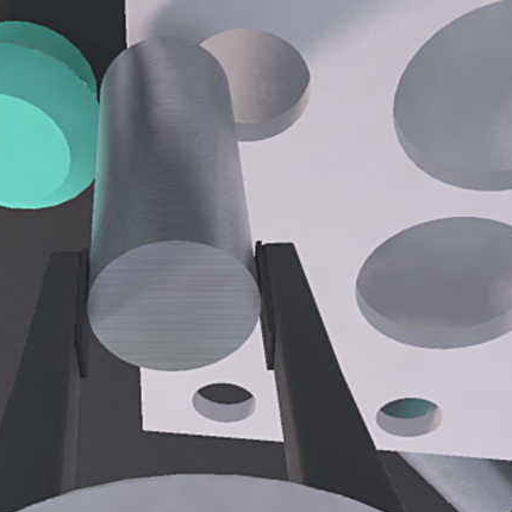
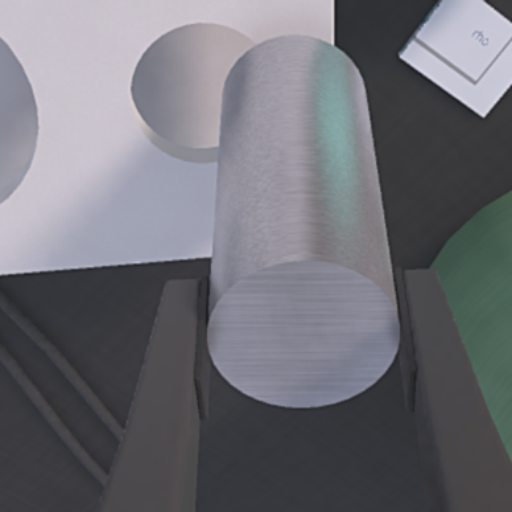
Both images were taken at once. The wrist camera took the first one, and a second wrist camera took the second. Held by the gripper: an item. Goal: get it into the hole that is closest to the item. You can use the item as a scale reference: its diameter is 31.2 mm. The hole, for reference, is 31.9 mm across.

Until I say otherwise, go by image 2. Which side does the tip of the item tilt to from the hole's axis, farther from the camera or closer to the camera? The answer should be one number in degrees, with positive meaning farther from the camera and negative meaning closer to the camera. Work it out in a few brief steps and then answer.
If it were straight, the item would be seen about 24° from end-on
It's seen about 28° from end-on
Its back end leans 28 - 24 = 4° farther from the camera, so its tip points closer to the camera
Answer: -4

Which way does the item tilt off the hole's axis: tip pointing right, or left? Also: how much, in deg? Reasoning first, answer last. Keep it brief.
Tip at (293, 104)
50 mm back along its center line: (299, 240)
If it were straight, that would be at (334, 215)
The difference has a component of 40.4 px left
At about 5.59 px/mm, that's 40.4 / 5.59 = 7.2 mm
Its back end leans asin(7.2 / 50) = 8° that way, so its tip points right
Answer: 8° right

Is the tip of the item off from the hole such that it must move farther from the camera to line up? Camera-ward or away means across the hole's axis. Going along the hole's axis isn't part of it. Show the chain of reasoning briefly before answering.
Image 2: tip at (293, 104), hole at (204, 95)
Image 1: tip at (165, 98), hole at (245, 88)
Let g be the gap along the axis, d the offset away from image 2's camera, and s the offset to the right in image 2
s ≈ 18.2 mm
In image 2 it looks 5.2 mm out along the axis: 0.38 g + 0.92 d - 0.09 s = 5.2
In image 1 it looks 3.7 mm out along the axis: 0.55 g - 0.81 d + 0.2 s = 3.7
Solving: g = 6.9 mm, d = 4.6 mm
Answer: no
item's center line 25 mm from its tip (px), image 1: (167, 154)
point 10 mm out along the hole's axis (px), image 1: (243, 112)
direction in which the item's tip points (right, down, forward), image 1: [-0.02, -0.68, 0.73]
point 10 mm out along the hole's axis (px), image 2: (207, 114)
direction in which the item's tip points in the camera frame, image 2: [-0.02, -0.68, 0.73]
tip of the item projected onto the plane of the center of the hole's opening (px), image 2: (289, 92)
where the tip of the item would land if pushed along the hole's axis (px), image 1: (168, 82)

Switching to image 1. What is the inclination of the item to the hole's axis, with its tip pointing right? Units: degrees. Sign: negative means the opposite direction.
-7
